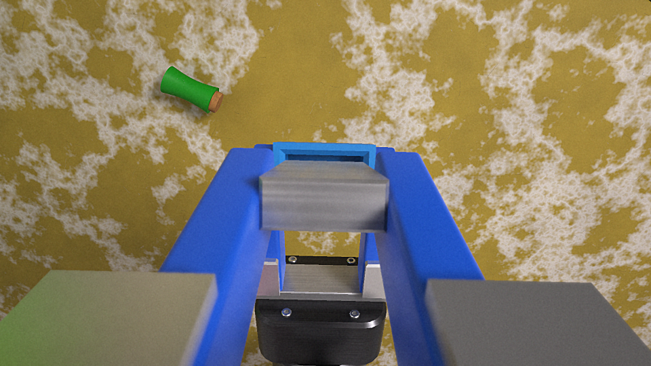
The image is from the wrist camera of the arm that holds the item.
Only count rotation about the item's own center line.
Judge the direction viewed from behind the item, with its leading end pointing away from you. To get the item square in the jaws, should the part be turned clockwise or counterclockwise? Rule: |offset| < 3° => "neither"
neither
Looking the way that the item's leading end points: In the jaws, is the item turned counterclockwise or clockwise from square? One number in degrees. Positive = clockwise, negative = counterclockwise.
0
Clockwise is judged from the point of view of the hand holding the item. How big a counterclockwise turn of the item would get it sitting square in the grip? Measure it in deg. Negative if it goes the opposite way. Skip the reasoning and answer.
0
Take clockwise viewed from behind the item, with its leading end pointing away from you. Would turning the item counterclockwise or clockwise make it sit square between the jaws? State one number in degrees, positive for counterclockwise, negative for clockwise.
0
